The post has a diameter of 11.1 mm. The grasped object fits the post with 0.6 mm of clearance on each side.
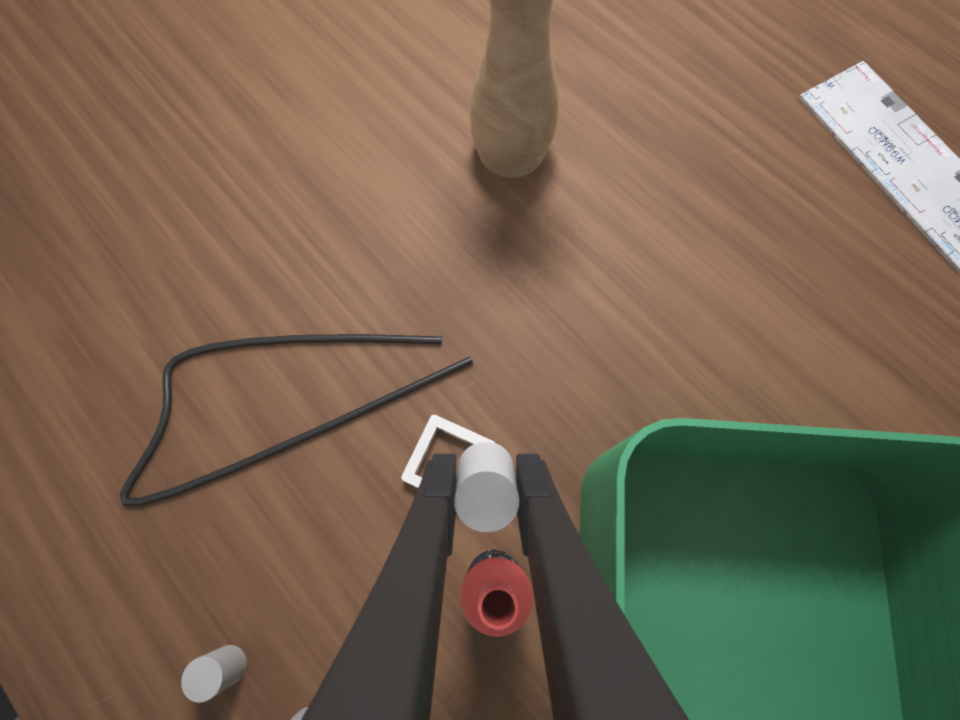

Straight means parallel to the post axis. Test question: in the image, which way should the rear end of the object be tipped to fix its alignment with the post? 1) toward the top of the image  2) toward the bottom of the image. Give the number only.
1
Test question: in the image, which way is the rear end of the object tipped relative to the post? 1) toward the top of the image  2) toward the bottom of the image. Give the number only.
2
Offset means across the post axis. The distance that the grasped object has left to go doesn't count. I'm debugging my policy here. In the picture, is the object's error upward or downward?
Upward
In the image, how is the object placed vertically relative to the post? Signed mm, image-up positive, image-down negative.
+37 mm
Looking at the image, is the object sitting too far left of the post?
Yes
